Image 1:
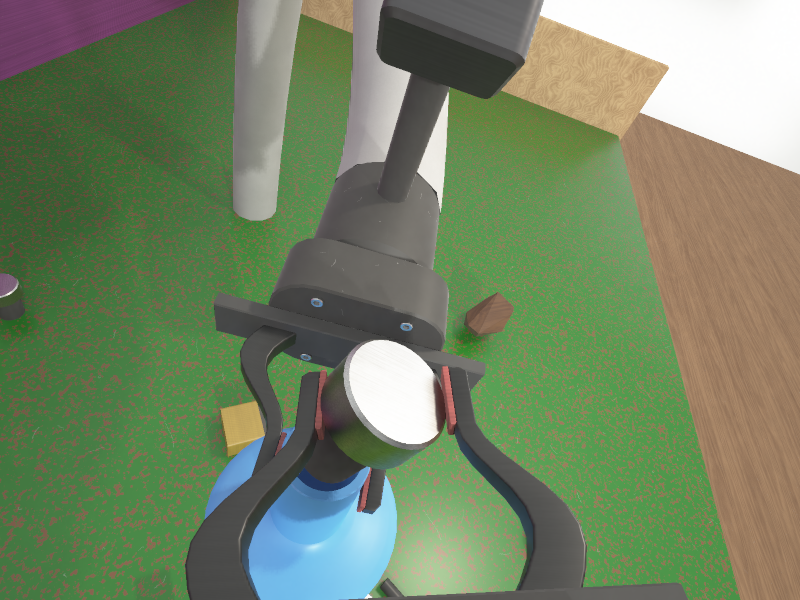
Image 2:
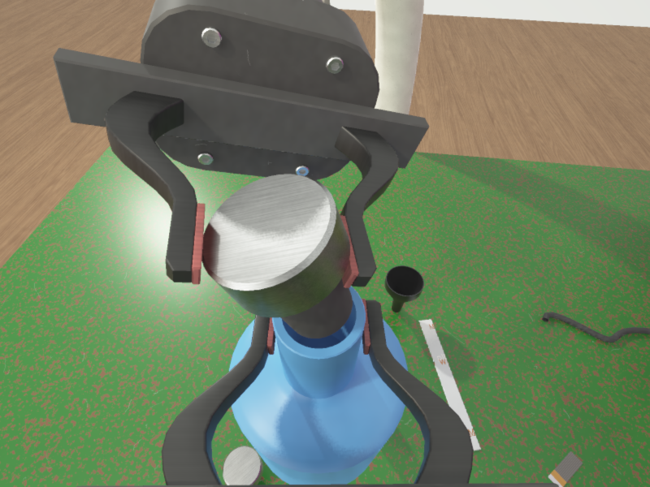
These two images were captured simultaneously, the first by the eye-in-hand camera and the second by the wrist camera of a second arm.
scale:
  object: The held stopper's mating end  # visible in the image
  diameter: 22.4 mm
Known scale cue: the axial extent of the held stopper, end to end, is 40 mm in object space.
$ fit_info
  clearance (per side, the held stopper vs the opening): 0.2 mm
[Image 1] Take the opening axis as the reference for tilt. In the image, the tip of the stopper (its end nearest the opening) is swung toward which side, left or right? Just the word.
left

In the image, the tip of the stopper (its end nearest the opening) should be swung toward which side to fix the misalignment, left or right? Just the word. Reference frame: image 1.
right

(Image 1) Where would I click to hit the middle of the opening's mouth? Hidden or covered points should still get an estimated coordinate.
(327, 454)

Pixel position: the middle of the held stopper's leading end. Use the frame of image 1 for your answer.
(328, 449)

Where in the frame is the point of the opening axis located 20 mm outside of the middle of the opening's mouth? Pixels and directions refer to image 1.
(338, 422)

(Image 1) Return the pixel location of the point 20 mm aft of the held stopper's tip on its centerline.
(361, 421)

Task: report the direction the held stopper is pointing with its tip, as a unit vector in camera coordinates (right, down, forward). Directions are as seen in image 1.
[-0.55, 0.59, 0.59]

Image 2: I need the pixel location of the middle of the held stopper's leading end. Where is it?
(319, 305)

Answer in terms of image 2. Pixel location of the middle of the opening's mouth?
(319, 312)

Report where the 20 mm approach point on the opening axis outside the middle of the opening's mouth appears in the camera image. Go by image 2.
(319, 276)

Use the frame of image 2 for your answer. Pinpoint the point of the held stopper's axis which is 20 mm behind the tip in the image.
(296, 271)

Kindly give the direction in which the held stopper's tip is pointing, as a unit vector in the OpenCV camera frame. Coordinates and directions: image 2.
[0.28, 0.58, 0.77]

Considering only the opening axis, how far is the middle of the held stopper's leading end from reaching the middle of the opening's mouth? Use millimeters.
4 mm

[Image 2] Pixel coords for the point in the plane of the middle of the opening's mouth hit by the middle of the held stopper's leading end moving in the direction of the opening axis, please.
(319, 311)

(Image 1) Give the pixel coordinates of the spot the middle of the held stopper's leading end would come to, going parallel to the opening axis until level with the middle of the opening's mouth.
(326, 455)
